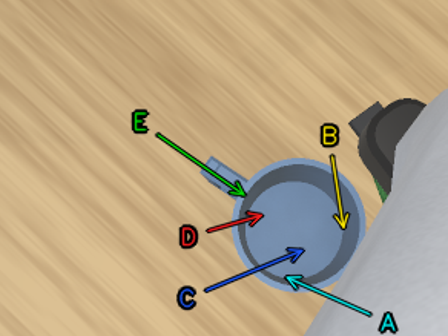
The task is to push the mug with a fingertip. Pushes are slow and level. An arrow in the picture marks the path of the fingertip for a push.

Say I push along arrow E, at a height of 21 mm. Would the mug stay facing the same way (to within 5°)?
Yes
